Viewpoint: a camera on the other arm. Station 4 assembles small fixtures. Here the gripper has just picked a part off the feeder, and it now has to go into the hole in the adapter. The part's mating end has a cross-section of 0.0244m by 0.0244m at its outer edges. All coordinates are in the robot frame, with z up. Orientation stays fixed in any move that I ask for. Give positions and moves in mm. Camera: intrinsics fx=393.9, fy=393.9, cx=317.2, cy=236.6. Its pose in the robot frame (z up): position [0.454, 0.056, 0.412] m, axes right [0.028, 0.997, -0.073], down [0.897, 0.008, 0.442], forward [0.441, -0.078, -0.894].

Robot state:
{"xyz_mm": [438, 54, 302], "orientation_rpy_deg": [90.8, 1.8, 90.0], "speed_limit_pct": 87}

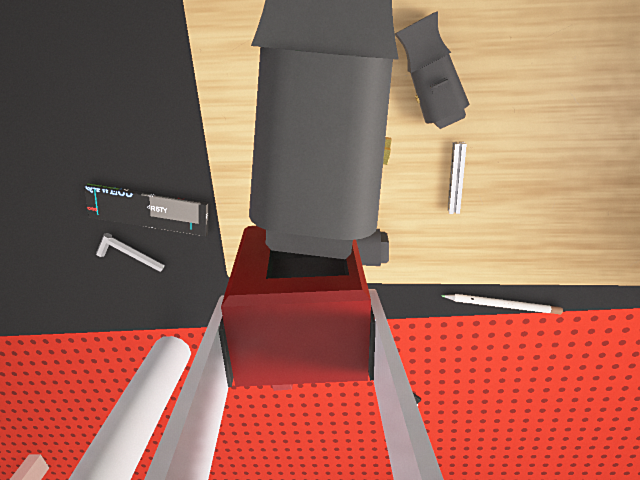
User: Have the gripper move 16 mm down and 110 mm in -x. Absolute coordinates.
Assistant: [328, 54, 286]
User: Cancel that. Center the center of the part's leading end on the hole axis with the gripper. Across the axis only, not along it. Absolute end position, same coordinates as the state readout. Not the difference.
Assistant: [438, 52, 299]
